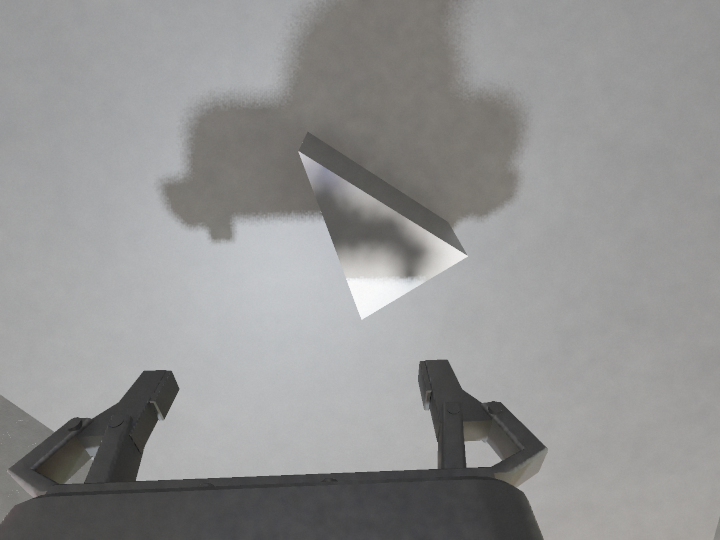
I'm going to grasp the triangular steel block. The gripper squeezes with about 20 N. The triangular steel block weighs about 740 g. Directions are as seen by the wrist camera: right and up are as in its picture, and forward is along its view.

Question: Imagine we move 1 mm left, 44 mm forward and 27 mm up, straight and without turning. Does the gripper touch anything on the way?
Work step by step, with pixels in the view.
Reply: Path of the gripper's tip: (297, 374) to (309, 302)
Height above the table: 73 mm to 22 mm
Nothing is in the way.
Answer: No
